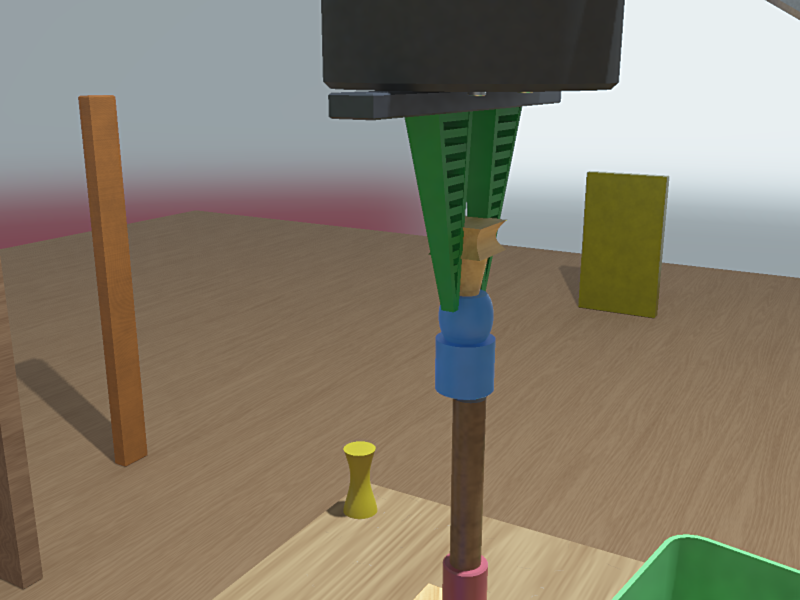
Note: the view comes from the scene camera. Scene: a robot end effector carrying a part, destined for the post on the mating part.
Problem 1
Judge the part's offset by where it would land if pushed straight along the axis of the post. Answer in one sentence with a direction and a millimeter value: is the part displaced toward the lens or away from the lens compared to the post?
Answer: It is displaced 1.8 mm toward the lens.

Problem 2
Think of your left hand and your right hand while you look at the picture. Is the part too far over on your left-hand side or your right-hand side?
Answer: It's too far over on the left-hand side.

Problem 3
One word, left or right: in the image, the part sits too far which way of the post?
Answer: left

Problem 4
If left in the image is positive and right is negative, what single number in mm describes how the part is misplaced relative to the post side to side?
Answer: +1.8 mm
